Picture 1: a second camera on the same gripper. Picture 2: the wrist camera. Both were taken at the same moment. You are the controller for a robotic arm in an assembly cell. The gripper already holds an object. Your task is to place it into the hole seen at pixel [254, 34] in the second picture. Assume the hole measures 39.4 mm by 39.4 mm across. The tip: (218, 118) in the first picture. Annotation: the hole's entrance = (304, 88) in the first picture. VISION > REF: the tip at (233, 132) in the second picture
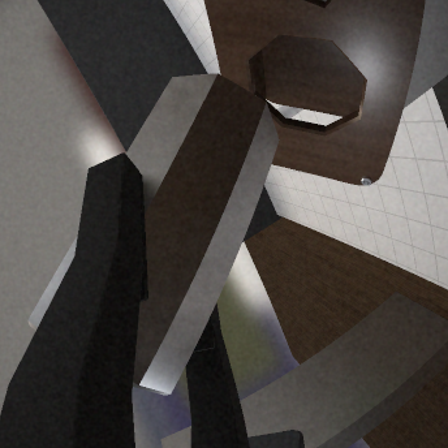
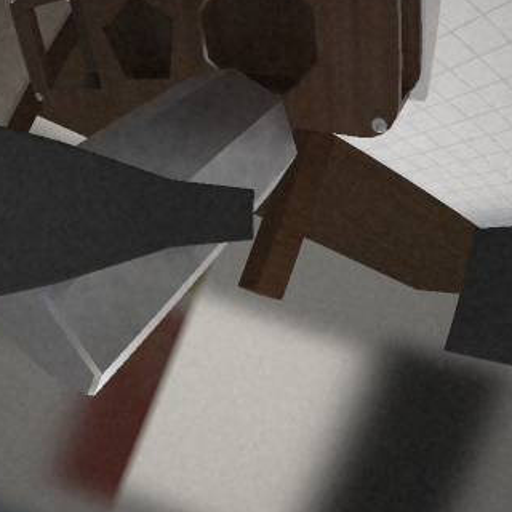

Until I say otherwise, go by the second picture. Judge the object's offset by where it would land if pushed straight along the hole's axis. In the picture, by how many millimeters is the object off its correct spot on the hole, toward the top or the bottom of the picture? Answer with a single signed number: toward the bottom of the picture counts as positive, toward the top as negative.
+22.2 mm

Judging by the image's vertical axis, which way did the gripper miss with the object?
Down

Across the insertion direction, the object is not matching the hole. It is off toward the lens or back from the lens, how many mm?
Back from the lens, 11.3 mm.

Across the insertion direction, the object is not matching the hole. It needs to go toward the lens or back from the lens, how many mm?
Toward the lens, 11.3 mm.

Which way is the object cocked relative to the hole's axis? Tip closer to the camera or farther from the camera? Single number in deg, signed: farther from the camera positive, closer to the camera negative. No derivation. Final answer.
2

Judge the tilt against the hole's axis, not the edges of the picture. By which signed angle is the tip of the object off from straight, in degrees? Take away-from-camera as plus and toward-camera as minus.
+2°

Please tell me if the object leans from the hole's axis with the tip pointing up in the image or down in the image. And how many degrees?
up, 1°

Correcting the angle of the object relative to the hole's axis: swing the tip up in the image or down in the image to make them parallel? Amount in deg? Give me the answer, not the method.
down, 1°
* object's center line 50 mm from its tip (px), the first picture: (152, 255)
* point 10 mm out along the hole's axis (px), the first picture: (299, 108)
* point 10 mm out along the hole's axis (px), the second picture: (237, 42)
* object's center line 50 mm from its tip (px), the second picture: (122, 226)
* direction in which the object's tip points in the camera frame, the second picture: [0.53, -0.53, 0.66]
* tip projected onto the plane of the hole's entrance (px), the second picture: (265, 108)
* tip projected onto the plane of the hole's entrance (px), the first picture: (236, 80)

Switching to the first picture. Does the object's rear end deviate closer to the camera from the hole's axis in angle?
no

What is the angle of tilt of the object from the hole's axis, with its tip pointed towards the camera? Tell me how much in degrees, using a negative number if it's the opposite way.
2
